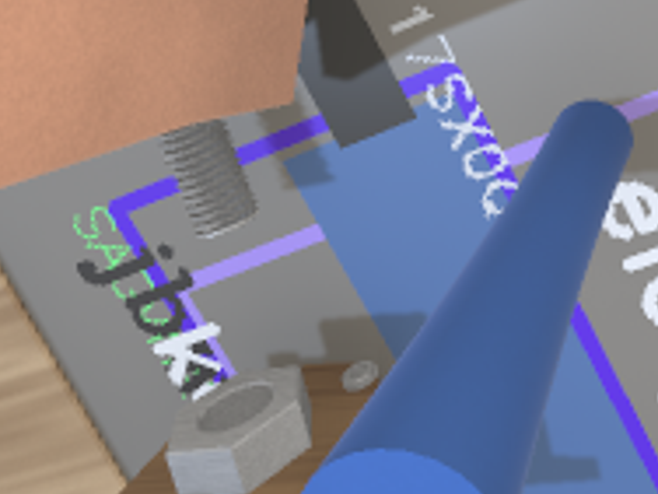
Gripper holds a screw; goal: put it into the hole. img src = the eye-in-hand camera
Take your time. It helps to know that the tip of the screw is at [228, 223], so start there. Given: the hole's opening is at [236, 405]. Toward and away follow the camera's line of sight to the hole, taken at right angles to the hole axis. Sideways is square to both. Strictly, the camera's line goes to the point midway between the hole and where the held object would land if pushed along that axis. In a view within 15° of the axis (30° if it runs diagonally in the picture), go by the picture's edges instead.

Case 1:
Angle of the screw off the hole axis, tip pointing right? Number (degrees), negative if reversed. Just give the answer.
4

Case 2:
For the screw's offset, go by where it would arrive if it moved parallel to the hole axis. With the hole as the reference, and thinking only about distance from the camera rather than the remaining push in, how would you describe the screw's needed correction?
Closer to the camera

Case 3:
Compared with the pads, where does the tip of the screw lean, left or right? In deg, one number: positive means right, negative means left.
21

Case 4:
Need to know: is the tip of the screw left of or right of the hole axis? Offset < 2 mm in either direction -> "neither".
Right

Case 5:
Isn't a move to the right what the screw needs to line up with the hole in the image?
No
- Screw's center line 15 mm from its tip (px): [196, 141]
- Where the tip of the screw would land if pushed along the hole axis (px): [270, 364]
